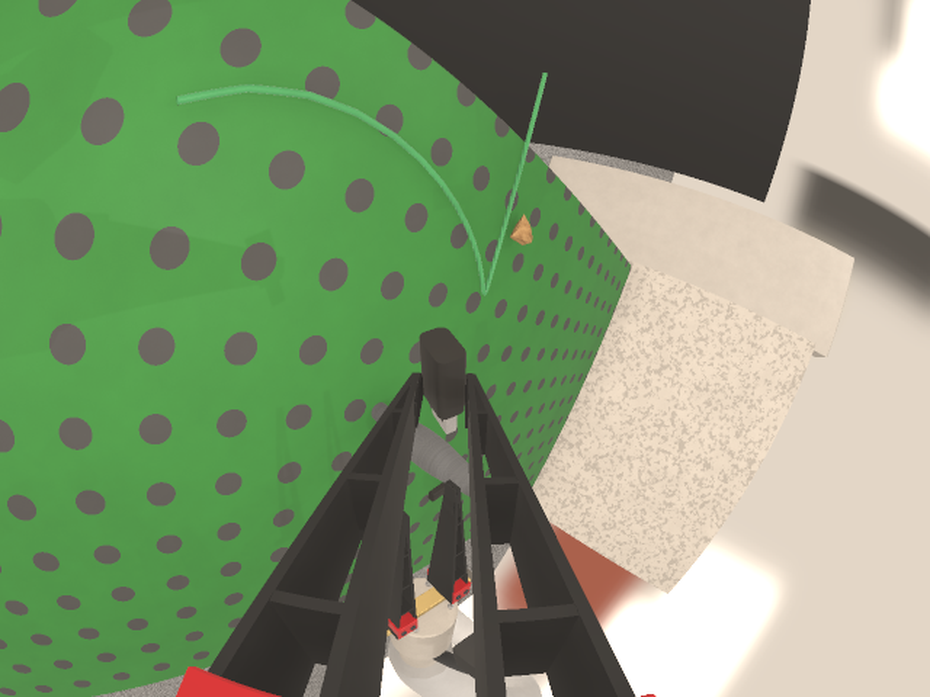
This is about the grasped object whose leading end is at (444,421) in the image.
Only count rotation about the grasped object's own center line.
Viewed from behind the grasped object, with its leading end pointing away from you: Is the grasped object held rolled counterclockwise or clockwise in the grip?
counterclockwise
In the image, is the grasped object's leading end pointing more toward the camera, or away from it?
away
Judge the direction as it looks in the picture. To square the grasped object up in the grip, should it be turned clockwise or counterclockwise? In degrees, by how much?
29° clockwise
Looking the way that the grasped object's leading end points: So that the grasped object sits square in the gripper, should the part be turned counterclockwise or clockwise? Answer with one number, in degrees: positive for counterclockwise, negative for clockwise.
-29
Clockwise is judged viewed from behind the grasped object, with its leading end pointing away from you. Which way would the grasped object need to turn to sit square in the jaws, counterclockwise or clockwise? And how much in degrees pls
29° clockwise
